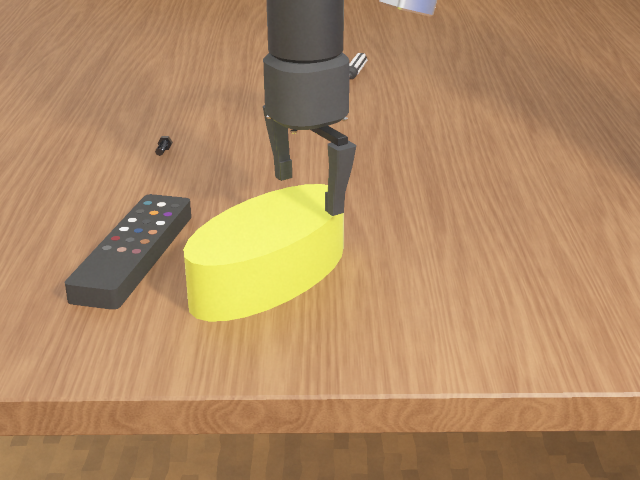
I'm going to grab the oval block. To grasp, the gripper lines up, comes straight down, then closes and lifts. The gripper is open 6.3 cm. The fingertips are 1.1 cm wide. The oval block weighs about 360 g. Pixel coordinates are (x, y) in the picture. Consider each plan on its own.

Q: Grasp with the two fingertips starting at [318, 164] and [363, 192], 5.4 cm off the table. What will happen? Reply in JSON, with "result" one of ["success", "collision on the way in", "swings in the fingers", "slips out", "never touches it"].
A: {"result": "never touches it"}

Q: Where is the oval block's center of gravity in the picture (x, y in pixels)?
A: [268, 248]

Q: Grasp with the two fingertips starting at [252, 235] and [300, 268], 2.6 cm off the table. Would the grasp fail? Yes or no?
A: Yes
